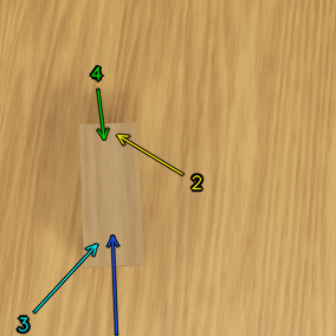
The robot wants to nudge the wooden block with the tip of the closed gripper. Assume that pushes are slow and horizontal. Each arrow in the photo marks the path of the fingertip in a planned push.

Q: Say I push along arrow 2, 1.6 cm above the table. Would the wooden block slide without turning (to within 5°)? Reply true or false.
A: false
